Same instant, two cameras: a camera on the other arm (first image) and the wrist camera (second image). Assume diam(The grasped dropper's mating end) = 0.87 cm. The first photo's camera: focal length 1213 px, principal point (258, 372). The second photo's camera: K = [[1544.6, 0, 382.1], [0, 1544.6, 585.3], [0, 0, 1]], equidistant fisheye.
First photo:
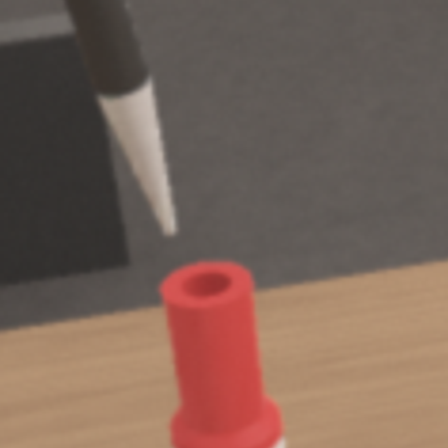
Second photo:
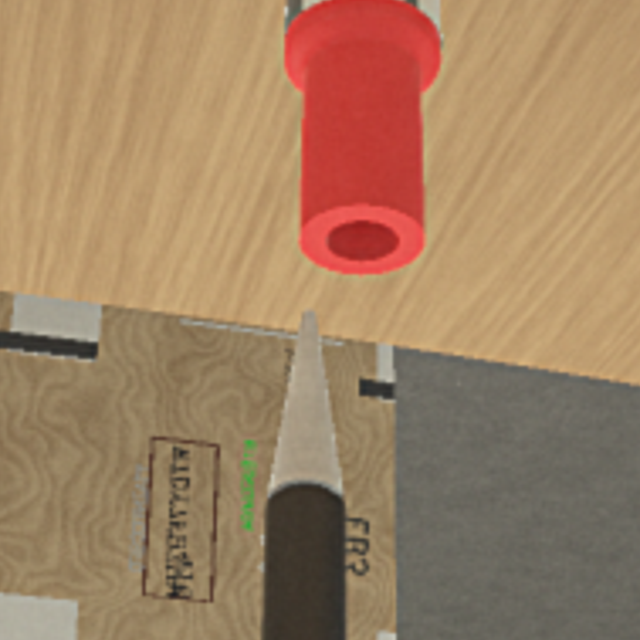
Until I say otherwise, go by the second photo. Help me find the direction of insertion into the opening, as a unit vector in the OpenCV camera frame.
[0.00, -0.93, 0.36]
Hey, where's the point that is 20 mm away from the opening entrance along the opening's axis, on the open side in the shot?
(361, 374)
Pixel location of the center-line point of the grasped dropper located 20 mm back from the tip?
(306, 448)
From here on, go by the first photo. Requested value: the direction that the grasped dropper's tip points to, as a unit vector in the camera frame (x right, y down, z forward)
[0.23, 0.78, 0.58]
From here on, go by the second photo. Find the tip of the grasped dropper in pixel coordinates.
(309, 314)
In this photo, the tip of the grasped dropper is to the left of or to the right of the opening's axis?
Left
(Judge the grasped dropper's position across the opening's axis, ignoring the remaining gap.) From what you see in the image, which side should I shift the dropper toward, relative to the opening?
The right
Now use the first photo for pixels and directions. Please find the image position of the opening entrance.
(206, 284)
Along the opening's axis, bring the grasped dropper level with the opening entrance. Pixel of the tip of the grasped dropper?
(182, 310)
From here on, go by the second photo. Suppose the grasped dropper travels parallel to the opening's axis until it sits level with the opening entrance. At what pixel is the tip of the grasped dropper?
(311, 209)
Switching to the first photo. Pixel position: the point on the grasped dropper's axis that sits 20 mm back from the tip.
(136, 127)
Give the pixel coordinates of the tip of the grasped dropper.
(170, 231)
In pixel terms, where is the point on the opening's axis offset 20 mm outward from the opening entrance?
(193, 185)
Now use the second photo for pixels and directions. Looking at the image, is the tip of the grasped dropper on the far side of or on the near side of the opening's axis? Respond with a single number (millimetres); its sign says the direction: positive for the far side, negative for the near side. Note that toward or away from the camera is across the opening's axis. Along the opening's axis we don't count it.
-7.3
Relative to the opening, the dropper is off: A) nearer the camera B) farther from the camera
A
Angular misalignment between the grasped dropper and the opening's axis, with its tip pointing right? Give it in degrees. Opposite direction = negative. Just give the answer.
0
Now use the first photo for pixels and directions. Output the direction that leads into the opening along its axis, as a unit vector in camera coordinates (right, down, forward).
[0.10, 0.83, 0.54]
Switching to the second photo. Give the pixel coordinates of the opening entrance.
(362, 241)
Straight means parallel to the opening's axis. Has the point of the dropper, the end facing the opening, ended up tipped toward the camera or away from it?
Away from it
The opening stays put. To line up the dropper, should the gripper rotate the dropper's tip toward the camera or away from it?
Rotate the tip 9° toward the camera.
